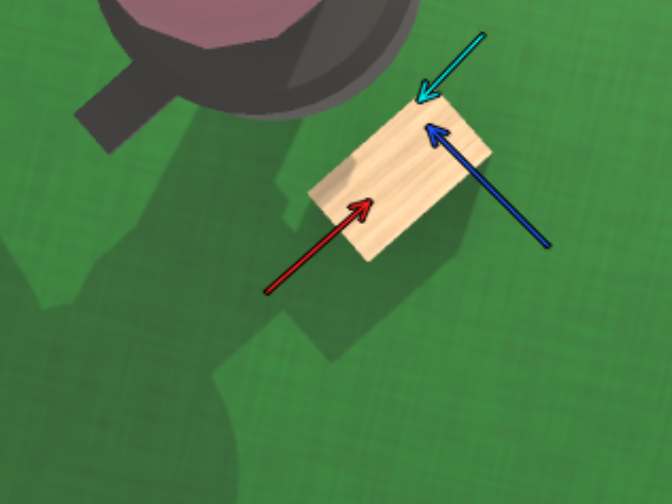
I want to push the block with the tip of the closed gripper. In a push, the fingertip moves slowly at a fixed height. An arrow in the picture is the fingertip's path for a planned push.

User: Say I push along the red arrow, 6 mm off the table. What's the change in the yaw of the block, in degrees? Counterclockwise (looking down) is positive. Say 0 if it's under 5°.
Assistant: 0
